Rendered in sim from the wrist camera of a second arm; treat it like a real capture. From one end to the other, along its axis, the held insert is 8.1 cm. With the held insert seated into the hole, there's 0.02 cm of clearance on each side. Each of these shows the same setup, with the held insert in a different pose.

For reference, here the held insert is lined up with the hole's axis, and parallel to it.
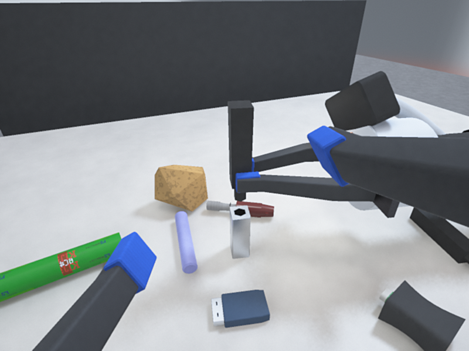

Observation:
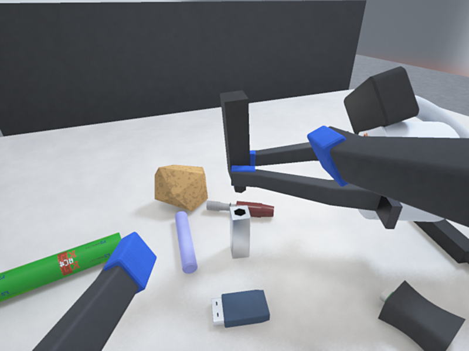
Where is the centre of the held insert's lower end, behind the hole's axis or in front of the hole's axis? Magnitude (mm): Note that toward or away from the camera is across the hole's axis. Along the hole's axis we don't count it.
Behind, 2 mm

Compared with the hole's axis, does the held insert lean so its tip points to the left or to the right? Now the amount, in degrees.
Right, 3 degrees

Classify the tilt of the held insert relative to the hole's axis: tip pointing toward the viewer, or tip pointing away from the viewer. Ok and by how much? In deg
Away, 5 degrees

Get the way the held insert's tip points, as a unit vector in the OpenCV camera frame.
[0.06, 0.81, 0.59]

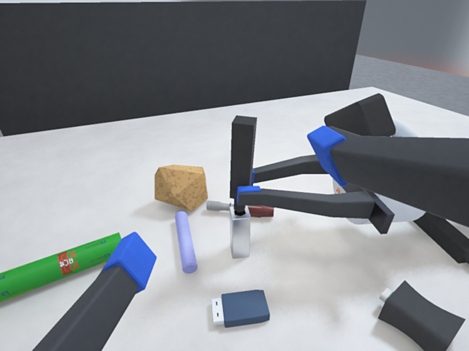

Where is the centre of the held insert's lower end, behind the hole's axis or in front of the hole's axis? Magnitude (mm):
Behind, 1 mm

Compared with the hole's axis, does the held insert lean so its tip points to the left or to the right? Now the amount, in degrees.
Left, 2 degrees

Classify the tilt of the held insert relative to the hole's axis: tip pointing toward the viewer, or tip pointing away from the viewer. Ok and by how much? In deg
0 degrees

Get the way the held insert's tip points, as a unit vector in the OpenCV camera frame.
[-0.04, 0.86, 0.52]

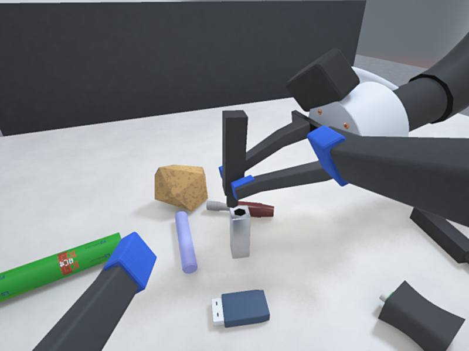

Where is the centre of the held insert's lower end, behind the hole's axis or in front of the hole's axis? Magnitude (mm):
Behind, 1 mm

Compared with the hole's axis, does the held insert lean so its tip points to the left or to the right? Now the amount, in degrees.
Left, 2 degrees

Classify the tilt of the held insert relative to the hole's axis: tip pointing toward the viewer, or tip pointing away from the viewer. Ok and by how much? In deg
Toward, 2 degrees

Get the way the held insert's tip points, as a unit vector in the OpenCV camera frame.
[-0.03, 0.87, 0.50]

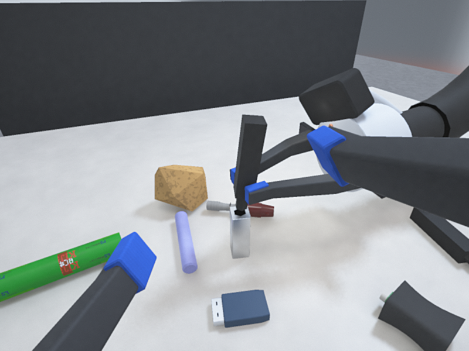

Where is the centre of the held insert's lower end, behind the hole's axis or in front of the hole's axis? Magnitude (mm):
Behind, 1 mm

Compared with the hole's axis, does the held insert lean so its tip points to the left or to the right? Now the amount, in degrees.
Left, 6 degrees

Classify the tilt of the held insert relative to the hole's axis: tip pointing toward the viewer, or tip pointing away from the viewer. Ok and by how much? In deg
Away, 1 degree

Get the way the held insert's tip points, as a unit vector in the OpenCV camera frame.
[-0.11, 0.84, 0.54]
